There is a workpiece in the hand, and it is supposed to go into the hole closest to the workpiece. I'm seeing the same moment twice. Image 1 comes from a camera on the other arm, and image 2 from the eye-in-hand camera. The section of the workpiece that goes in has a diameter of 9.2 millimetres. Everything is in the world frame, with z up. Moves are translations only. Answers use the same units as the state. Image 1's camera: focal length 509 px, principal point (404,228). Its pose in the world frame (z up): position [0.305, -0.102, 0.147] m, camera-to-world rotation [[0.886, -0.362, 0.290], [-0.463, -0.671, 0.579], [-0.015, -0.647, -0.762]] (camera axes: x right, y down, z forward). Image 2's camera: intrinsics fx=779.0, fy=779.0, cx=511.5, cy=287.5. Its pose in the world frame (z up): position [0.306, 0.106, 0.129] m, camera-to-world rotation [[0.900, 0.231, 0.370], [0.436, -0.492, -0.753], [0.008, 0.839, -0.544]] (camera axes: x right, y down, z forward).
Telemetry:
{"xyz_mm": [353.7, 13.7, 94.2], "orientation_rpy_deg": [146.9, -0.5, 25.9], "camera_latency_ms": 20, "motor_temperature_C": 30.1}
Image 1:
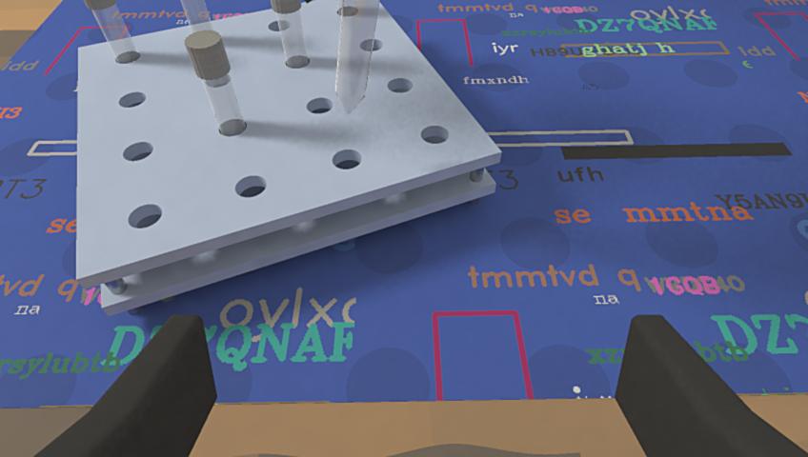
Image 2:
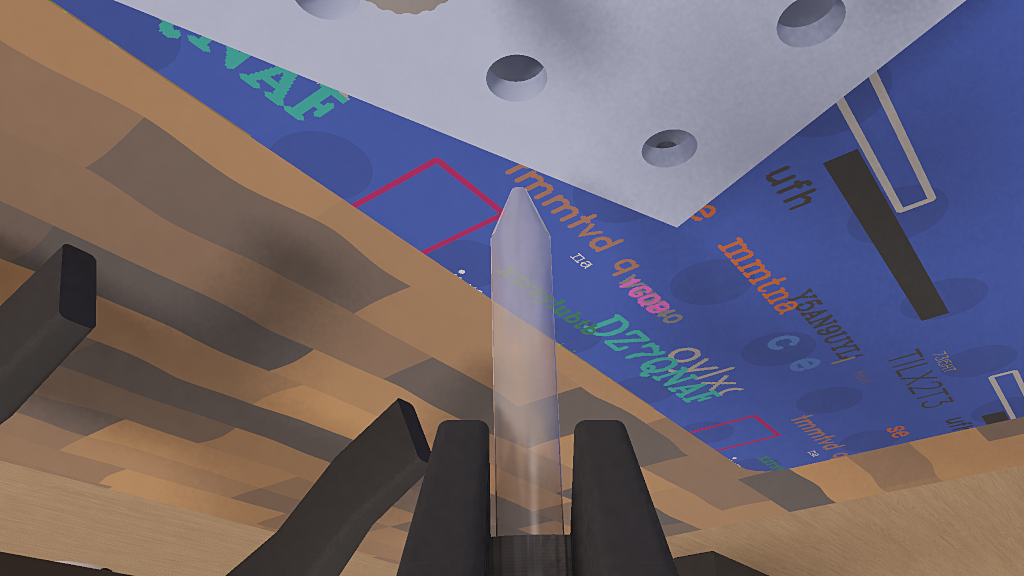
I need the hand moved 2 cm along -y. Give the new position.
[353.7, -6.3, 94.2]
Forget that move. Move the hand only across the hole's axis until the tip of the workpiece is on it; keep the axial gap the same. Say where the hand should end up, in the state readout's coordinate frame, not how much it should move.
[352.1, 16.6, 94.2]
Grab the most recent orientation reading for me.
[146.9, -0.5, 25.9]
